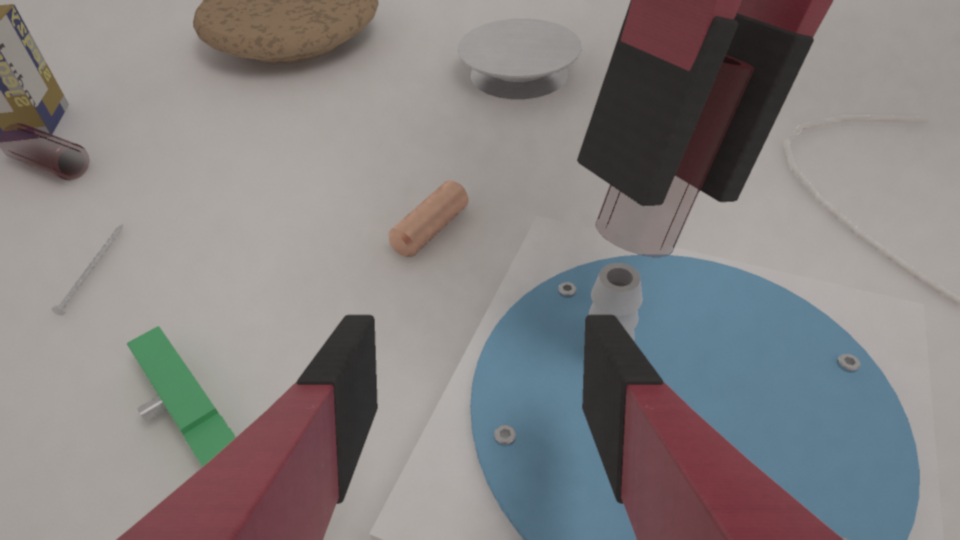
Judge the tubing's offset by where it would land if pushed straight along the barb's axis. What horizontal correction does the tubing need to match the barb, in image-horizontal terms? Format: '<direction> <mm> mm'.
left 1.6 mm
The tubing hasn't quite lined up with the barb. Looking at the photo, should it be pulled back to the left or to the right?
It should be pulled back to the left.
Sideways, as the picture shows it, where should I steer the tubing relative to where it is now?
Further left
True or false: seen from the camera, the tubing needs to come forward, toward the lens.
False
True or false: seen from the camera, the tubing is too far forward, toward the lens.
True
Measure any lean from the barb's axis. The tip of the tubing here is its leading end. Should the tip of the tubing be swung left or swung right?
It should be swung right.
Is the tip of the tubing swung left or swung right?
It's swung left.
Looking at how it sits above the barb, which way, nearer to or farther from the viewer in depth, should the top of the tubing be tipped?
Toward the viewer
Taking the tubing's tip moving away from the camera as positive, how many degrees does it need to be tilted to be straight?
19°
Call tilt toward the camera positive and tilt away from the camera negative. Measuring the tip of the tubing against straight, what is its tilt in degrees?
+19°
